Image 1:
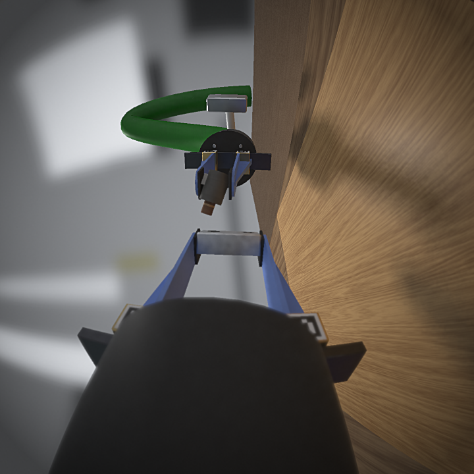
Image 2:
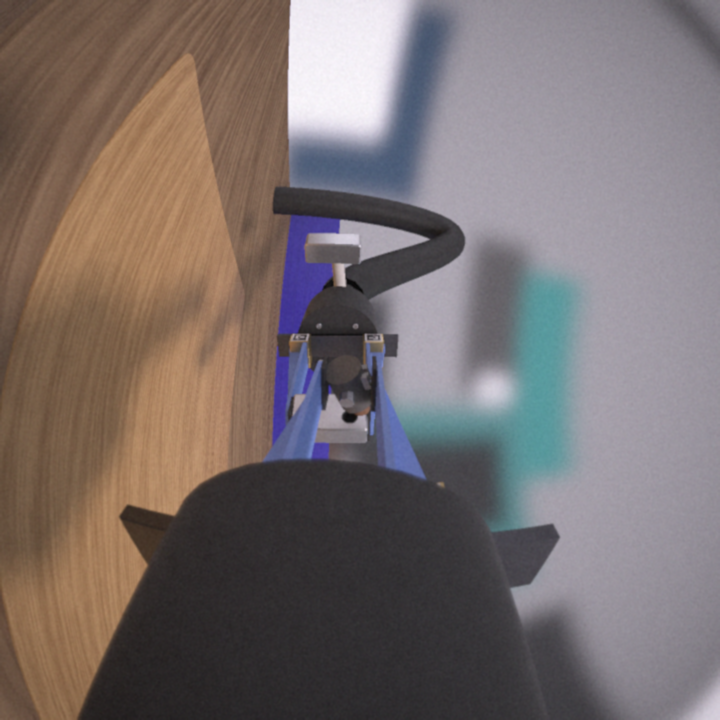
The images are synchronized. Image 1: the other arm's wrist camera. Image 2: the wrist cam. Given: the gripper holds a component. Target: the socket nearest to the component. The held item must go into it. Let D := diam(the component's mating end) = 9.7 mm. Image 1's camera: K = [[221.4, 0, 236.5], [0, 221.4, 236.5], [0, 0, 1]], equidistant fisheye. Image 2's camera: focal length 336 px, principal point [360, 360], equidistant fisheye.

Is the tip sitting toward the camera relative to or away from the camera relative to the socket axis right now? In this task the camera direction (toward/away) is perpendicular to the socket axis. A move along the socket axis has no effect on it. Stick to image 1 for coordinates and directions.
Away

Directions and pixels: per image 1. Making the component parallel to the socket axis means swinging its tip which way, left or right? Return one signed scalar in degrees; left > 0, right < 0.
-17

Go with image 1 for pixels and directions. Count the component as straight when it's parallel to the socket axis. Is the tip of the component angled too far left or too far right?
Too far left

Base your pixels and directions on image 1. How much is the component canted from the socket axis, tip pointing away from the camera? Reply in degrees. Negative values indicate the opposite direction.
3

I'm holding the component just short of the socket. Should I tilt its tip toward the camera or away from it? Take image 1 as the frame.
Toward the camera.
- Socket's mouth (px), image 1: [213, 231]
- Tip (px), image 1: [206, 214]
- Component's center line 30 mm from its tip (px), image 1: [217, 180]
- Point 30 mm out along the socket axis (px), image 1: [214, 194]
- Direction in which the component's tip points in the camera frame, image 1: [-0.33, 0.94, 0.10]
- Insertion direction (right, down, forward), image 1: [-0.03, 1.00, 0.09]
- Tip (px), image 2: [362, 409]
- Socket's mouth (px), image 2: [349, 416]
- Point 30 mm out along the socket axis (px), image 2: [349, 386]
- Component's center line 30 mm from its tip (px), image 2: [345, 376]
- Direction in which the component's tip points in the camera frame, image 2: [0.28, 0.67, 0.68]
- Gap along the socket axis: 13.9 mm
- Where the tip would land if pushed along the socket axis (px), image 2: [361, 422]
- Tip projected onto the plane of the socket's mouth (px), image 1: [205, 230]
